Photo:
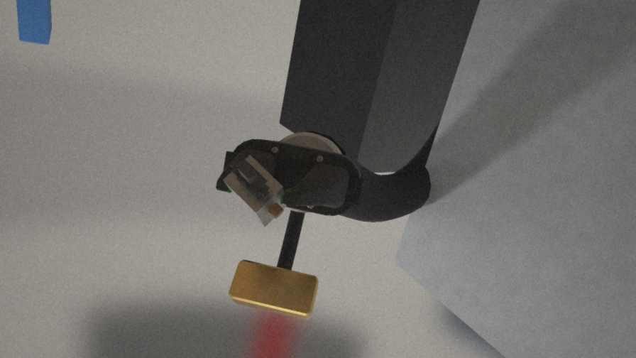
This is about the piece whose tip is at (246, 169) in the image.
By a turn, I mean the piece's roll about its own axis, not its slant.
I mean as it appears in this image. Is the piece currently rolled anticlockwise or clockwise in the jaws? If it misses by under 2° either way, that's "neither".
Clockwise

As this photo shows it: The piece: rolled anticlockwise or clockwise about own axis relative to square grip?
Clockwise

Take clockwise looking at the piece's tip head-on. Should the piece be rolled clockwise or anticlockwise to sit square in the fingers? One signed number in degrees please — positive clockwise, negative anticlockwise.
-31

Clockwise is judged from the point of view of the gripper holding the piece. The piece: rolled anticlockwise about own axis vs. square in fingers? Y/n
Yes
